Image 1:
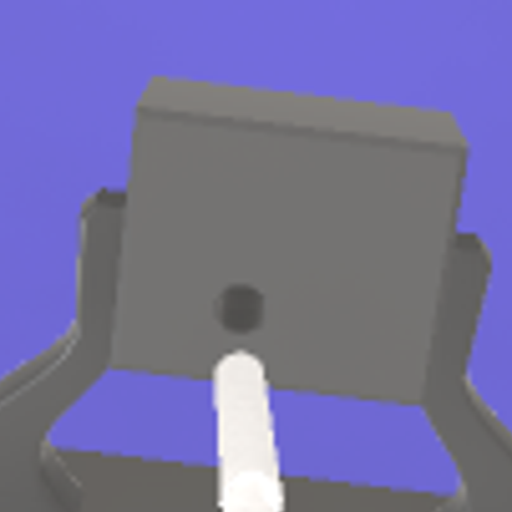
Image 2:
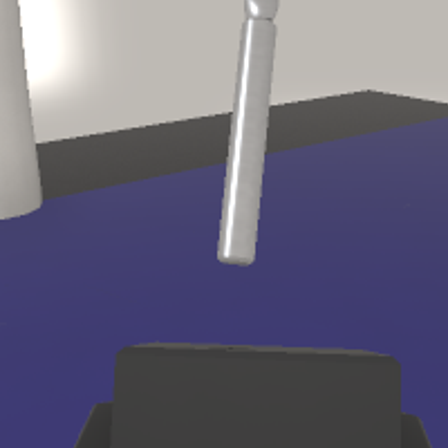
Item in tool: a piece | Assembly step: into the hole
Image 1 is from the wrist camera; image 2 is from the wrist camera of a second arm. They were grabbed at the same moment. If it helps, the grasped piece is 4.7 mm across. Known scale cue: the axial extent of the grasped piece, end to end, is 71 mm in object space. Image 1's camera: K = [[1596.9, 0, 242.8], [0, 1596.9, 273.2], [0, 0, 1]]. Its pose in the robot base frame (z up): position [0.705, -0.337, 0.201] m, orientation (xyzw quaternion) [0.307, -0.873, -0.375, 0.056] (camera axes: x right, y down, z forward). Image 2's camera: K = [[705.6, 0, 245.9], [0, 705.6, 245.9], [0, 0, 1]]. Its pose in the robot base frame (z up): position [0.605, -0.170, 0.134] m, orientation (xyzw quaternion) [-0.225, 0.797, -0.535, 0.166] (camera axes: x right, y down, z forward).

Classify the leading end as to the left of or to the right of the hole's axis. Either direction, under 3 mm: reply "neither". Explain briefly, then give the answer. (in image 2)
Leading end at [235, 262], hole at [228, 348]
Gap along the axis ≈ 10.7 mm
Pushed straight in, it lands at [232, 349]
Its miss has a component of 3.4 px right
Scale that way ≈ 7.94 px/mm
Offset = 3.4 / 7.94 = 0.4 mm
=> neither
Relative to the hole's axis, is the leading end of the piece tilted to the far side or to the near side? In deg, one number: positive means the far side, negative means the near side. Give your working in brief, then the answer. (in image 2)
Leading end at [235, 262]
30 mm back along its center line: [258, 37]
If it were straight, that would be at [243, 33]
The difference has a component of 3.1 px to the far side
At about 3.14 px/mm, that's 3.1 / 3.14 = 1.0 mm
Its tail end leans asin(1.0 / 30) = 2° that way, so its leading end points to the near side
=> -2
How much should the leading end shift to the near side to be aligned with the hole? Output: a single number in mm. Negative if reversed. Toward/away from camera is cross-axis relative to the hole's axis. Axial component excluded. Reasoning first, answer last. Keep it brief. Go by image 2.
Image 2: leading end at [235, 262], hole at [228, 348]
Image 1: leading end at [239, 374], hole at [241, 309]
Let g be the gap along the axis, d the offset away from image 2's camera, and s the offset to the right in image 2
s ≈ 0.4 mm
In image 2 it looks 10.6 mm out along the axis: 1.0 g + 0.03 d = 10.6
In image 1 it looks 6.2 mm out along the axis: 0.3 g - 0.95 d - 0.03 s = 6.2
Solving: g = 10.7 mm, d = -3.2 mm
=> -3.2
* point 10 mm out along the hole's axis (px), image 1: [237, 340]
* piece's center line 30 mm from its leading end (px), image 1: [251, 494]
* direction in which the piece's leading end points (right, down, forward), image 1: [-0.03, -0.25, 0.97]
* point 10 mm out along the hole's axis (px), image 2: [231, 270]
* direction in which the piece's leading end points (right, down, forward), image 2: [-0.10, 0.98, -0.15]
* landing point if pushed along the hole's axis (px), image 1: [243, 339]
